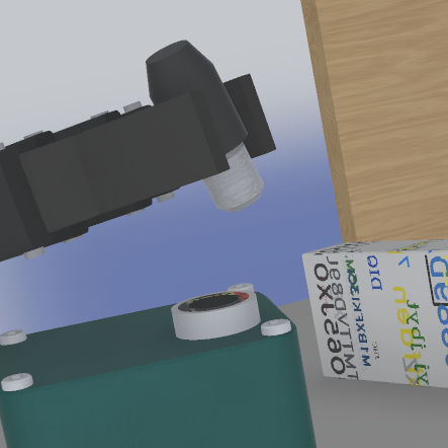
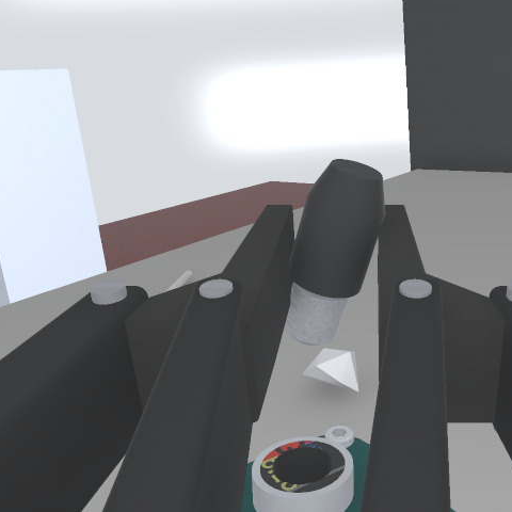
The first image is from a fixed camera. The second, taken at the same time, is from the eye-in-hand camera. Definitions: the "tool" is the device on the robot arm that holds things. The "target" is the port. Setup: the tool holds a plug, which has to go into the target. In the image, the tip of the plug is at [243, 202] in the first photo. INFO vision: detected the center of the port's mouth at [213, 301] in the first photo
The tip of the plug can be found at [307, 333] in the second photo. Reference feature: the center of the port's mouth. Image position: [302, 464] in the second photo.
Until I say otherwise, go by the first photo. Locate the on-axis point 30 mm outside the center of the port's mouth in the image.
[190, 174]
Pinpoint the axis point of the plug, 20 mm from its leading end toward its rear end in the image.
[203, 124]
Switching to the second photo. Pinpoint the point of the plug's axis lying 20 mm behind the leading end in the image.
[332, 251]
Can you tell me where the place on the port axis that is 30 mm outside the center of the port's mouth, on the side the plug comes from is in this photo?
[298, 322]
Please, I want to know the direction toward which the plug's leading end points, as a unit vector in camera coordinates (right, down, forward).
[-0.29, 0.89, 0.36]
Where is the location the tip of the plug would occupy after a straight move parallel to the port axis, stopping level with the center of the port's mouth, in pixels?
[310, 430]
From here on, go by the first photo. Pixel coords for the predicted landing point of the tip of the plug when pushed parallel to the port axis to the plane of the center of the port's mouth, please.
[260, 299]
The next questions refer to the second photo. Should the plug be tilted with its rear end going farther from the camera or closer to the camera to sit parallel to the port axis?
Farther
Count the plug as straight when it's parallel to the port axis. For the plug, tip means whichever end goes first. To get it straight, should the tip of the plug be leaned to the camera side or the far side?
Lean it 12° to the camera side.
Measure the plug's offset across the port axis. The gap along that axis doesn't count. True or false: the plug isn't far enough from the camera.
False
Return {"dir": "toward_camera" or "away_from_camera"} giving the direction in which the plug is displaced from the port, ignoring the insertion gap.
{"dir": "away_from_camera"}
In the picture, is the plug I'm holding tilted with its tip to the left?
Yes
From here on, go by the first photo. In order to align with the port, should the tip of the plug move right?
No
